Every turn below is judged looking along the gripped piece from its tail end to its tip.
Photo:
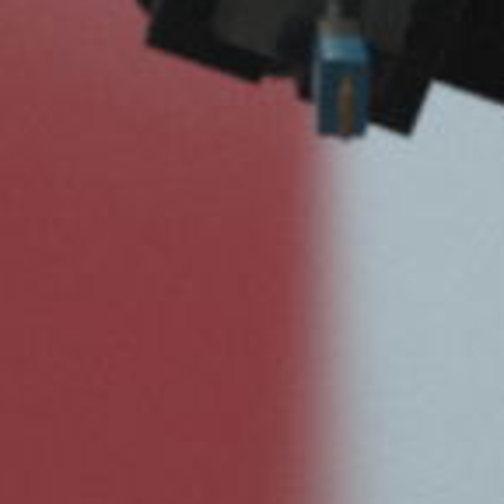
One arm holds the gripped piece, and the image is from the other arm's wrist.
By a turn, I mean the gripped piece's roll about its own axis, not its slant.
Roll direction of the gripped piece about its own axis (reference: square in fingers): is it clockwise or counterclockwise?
Clockwise
